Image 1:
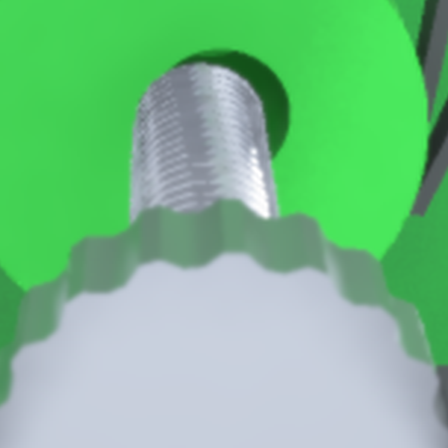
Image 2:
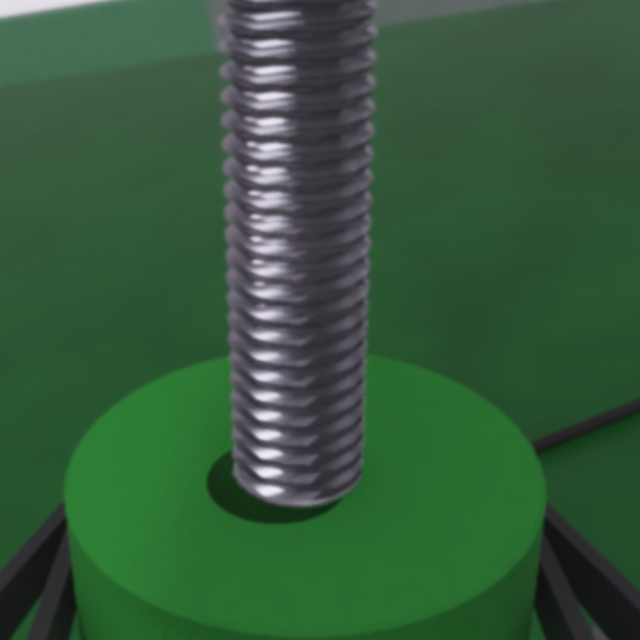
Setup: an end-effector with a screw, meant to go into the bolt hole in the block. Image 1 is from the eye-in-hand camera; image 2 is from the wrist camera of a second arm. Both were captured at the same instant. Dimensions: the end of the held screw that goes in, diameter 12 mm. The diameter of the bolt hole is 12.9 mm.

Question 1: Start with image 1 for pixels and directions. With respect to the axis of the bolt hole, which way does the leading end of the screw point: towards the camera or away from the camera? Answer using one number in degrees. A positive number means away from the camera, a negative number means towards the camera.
0.0
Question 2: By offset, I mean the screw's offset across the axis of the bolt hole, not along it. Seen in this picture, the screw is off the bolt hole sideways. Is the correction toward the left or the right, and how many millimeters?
Toward the right, 2.0 mm
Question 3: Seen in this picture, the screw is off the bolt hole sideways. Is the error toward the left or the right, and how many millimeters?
Toward the left, 2.0 mm
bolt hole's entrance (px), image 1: (220, 116)
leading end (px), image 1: (198, 122)
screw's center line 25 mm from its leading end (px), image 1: (205, 239)
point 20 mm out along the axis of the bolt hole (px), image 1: (228, 206)
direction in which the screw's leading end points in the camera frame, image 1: [-0.03, -0.34, 0.94]
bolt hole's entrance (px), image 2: (277, 479)
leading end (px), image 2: (298, 471)
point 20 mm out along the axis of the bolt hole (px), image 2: (275, 279)
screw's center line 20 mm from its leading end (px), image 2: (298, 272)
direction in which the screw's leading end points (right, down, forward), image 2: [0.01, 0.89, 0.45]
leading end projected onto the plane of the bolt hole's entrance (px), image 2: (298, 474)
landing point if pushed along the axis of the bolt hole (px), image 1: (198, 120)
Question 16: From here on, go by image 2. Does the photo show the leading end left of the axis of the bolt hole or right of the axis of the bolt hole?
right
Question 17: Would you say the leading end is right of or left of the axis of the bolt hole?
right
